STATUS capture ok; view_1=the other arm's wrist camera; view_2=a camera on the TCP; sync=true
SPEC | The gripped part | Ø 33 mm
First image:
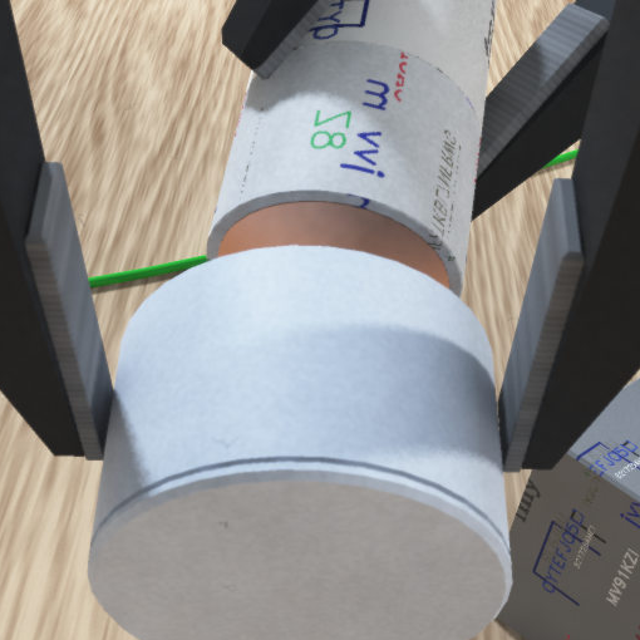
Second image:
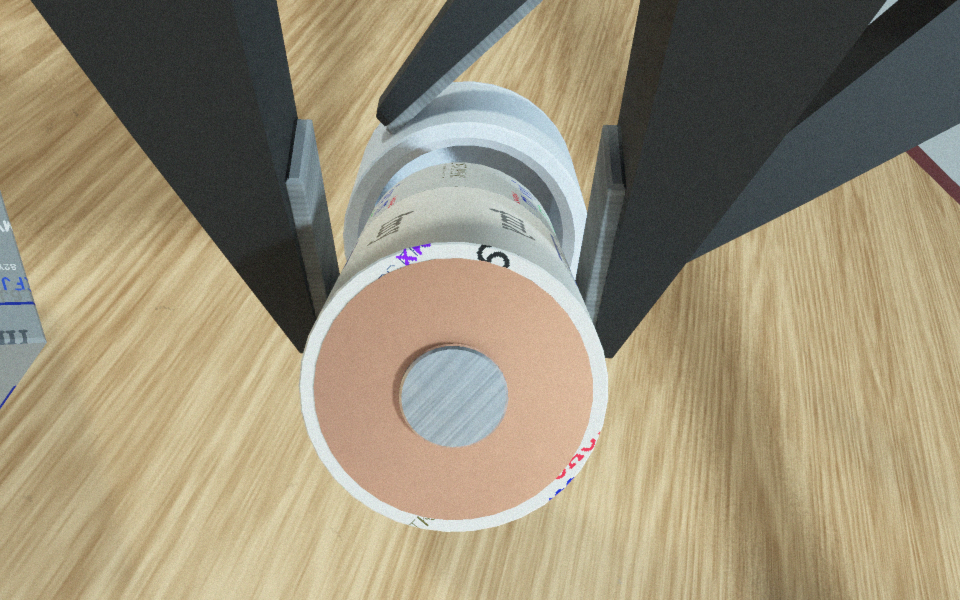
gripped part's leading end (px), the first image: [332, 277]
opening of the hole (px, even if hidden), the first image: [306, 373]
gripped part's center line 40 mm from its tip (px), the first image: [374, 54]
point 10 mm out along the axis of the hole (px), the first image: [308, 310]
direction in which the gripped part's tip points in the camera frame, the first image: [-0.15, 0.84, -0.51]
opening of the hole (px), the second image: [466, 242]
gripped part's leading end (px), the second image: [459, 261]
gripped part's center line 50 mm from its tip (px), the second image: [455, 360]
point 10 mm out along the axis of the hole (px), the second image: [466, 265]
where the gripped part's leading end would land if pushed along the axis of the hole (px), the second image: [459, 227]
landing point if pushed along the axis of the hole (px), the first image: [331, 368]
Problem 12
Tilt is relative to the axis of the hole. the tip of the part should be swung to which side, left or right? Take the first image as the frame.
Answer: right
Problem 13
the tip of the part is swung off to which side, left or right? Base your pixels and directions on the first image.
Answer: left
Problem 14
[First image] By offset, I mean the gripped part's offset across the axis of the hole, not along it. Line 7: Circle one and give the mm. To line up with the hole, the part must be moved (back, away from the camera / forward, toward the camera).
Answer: Back, away from the camera, 1 mm
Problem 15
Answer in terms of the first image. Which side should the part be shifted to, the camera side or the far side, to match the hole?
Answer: The far side, 1 mm.
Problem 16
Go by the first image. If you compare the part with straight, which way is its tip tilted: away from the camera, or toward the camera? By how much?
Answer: Away from the camera, 7 degrees
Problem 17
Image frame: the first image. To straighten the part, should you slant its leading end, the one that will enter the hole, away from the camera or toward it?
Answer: toward
